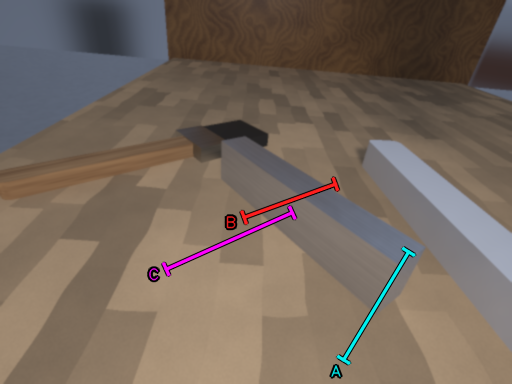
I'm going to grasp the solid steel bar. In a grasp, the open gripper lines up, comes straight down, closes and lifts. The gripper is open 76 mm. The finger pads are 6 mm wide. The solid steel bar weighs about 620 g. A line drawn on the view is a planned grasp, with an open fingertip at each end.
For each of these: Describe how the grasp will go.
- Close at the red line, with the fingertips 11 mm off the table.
It's held firmly, and lifts cleanly.
